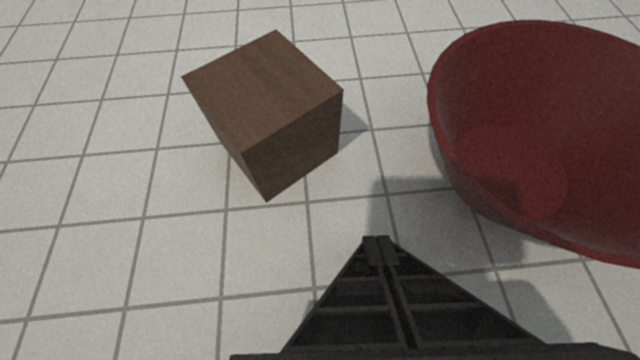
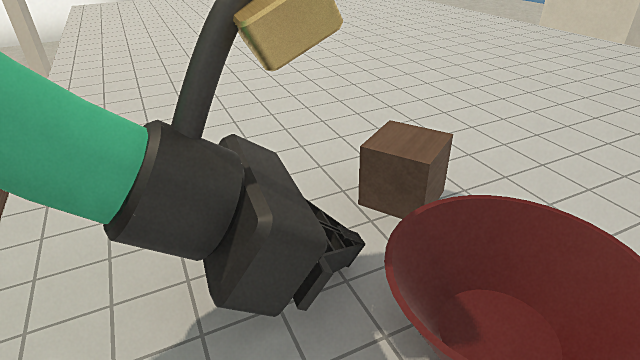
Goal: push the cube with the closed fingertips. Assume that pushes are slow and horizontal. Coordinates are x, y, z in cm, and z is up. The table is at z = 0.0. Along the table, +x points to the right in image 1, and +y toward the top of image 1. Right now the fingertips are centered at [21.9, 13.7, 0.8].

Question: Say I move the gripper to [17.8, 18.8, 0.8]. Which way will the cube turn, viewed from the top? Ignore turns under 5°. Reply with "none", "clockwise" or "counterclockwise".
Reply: none

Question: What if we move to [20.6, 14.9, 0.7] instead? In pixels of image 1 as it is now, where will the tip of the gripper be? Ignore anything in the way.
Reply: [344, 226]
